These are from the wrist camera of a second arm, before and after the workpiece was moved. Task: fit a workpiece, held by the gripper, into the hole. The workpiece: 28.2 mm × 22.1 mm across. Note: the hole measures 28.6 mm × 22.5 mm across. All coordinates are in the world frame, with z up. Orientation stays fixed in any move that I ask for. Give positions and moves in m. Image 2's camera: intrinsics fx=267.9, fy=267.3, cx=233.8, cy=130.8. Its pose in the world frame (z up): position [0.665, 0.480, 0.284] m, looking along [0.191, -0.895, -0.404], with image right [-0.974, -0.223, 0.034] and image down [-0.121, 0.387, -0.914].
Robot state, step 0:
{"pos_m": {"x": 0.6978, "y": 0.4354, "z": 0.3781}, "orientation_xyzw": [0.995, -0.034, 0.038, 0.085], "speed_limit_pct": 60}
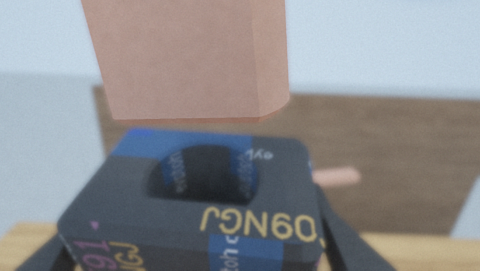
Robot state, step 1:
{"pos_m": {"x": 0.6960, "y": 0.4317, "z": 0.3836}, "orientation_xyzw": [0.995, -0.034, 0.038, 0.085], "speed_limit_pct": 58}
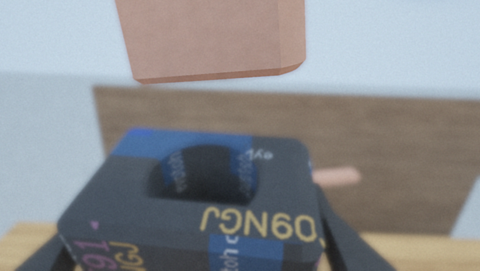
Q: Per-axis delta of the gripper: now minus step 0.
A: {"x": -0.0018, "y": -0.0037, "z": 0.0055}
